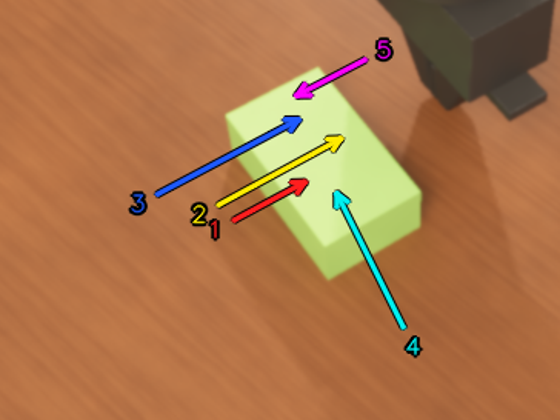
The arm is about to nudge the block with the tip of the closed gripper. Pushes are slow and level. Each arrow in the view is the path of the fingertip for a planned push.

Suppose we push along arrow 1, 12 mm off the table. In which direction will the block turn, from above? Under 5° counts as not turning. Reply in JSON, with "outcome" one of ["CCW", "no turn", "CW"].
{"outcome": "no turn"}
